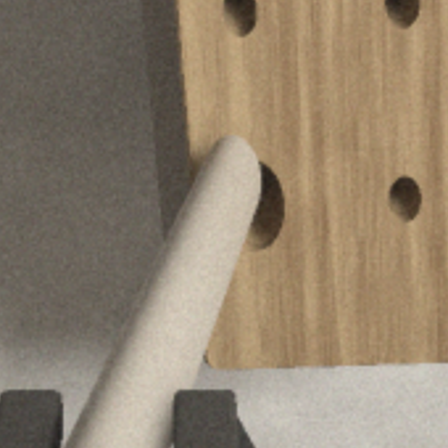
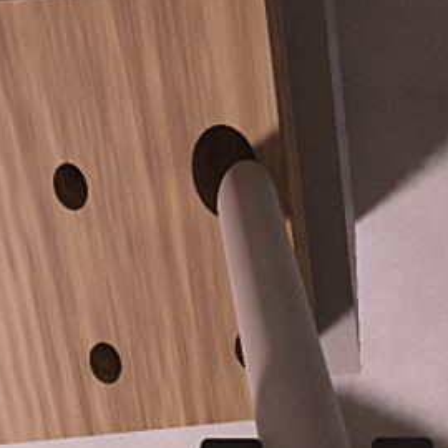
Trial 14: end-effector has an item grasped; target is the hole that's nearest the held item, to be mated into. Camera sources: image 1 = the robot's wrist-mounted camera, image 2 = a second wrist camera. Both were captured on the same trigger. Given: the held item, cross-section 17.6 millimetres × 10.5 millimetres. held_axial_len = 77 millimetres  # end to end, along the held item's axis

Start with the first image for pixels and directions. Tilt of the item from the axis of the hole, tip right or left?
Right
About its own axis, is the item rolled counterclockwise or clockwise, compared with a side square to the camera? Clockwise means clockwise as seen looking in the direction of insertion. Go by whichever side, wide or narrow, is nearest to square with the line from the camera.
Counterclockwise
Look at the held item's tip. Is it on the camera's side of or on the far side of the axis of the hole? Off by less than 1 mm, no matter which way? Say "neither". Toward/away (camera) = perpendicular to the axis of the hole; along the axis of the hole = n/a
Camera's side
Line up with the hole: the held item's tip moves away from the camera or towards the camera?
Away
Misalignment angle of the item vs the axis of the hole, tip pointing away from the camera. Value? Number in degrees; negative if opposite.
1
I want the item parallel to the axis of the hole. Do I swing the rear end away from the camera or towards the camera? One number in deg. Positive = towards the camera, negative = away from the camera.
-1
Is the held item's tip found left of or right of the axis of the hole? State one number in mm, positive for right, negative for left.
-3.5
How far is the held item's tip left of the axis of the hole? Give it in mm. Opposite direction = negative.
3.5
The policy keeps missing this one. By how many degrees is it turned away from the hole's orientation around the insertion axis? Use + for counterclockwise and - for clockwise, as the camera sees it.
-4°
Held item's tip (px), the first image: [231, 180]
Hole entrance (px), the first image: [251, 206]
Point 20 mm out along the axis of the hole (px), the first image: [253, 271]
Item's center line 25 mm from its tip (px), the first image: [199, 257]
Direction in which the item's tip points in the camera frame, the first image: [0.23, -0.29, 0.93]
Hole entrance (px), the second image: [225, 173]
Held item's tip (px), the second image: [247, 204]
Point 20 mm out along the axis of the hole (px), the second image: [213, 231]
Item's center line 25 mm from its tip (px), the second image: [266, 283]
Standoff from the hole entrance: 1.2 mm
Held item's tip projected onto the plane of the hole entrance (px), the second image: [248, 201]
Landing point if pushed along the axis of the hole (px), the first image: [232, 177]
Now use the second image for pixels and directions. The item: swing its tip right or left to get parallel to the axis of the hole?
Right
